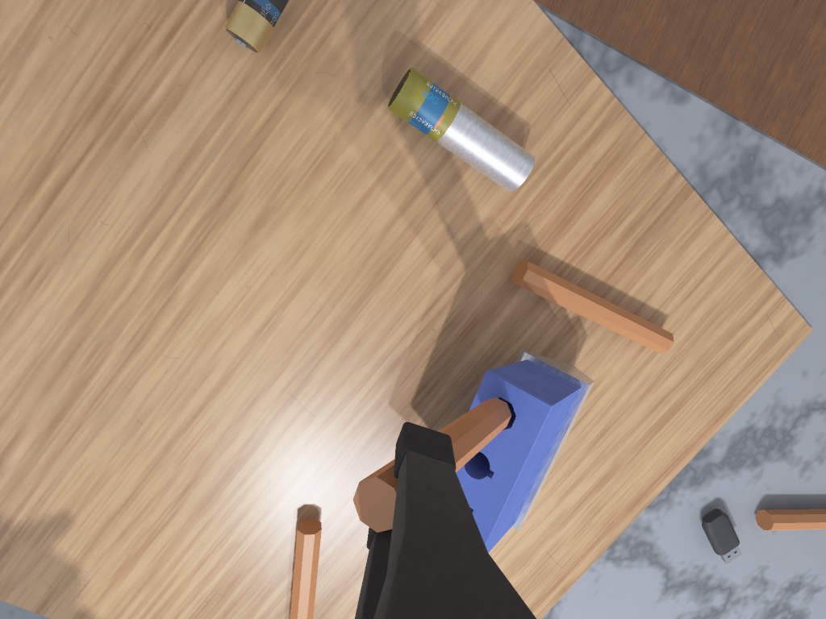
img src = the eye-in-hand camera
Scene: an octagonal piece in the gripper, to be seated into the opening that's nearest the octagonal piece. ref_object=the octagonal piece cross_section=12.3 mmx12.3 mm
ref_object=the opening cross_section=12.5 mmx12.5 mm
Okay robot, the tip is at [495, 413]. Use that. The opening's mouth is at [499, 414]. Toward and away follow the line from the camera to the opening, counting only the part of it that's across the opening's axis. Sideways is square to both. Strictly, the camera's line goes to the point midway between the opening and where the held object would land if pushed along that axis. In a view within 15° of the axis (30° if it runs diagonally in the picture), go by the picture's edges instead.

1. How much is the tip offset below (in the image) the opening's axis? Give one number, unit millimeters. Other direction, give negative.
-1.0
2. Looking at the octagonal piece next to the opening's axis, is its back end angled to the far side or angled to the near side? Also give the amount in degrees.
near side, 2 deg
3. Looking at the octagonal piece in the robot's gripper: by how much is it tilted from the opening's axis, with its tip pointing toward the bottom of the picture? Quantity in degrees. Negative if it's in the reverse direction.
-4
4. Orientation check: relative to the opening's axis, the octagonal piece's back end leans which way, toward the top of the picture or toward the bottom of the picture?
down
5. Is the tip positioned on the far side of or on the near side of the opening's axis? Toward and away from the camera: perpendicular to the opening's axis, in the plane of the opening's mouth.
far side
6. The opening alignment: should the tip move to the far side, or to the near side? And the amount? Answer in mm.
near side, 0.7 mm
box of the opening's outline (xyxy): [485, 398, 515, 430]
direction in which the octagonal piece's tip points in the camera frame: [0.44, -0.04, 0.90]
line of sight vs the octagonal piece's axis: 21 deg
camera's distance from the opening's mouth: 21.1 cm
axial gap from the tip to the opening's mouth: 2.1 mm
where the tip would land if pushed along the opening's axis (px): [497, 412]
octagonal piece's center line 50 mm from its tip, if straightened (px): [439, 441]
